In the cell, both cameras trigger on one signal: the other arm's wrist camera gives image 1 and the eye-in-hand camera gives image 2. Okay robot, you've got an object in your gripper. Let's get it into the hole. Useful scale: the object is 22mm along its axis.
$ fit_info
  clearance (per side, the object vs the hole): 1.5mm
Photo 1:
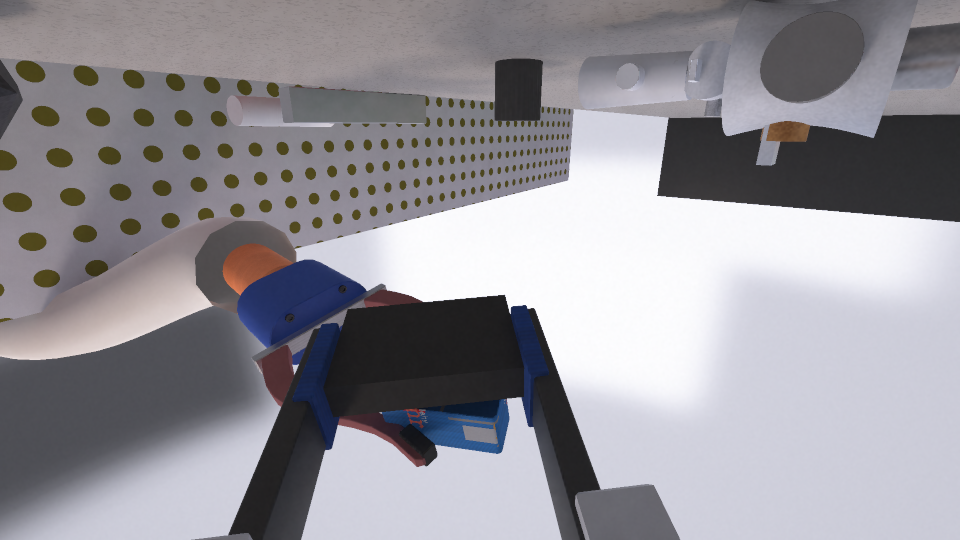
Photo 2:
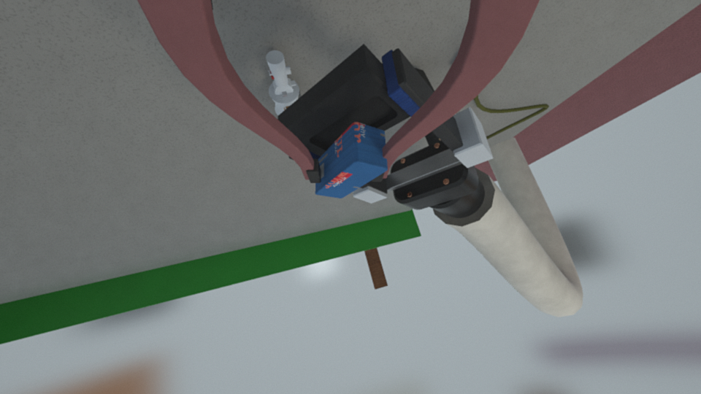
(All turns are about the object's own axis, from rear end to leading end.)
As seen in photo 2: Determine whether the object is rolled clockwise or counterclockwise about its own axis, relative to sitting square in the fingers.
Clockwise
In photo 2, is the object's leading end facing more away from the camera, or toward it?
Away
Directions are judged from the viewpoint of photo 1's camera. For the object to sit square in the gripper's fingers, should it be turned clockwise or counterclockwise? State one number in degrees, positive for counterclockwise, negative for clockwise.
-29
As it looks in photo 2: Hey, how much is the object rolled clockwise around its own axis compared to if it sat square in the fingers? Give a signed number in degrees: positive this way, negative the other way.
29
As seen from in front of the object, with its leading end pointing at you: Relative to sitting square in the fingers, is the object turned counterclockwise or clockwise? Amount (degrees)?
Counterclockwise, 29°
